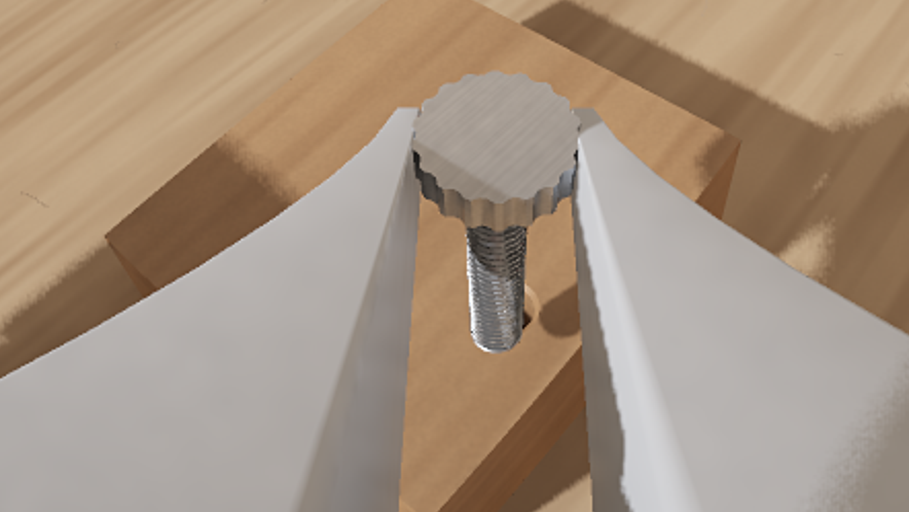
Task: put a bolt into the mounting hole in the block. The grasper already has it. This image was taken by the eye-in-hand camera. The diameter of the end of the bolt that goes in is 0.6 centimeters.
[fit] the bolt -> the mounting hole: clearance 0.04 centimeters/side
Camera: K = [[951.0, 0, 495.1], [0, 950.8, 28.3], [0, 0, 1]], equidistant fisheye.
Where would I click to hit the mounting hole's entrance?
(506, 307)

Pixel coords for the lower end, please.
(496, 331)

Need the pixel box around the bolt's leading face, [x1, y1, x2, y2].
[471, 309, 521, 354]

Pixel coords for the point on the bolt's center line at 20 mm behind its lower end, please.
(496, 236)

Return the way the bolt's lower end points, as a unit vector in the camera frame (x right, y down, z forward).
[0.00, 0.72, 0.70]

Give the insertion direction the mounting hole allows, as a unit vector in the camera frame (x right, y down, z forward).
[0.04, 0.71, 0.70]

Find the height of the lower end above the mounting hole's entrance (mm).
7.1 mm

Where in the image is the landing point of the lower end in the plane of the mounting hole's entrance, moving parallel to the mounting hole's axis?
(498, 358)

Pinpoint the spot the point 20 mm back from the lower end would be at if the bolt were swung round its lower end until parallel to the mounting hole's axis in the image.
(488, 237)

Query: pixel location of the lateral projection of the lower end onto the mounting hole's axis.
(505, 278)

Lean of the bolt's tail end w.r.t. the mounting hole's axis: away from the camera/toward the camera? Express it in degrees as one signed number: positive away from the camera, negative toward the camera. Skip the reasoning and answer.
0

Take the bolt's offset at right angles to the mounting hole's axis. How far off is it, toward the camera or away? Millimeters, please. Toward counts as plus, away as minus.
+7.0 mm

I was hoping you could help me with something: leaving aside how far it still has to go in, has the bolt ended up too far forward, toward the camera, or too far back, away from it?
forward

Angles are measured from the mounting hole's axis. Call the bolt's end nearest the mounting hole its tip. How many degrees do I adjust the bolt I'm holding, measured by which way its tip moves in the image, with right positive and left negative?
2°

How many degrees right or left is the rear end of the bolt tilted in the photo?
2° right.

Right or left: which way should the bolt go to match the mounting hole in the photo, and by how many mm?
Right, 1.4 mm

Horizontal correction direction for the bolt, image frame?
right
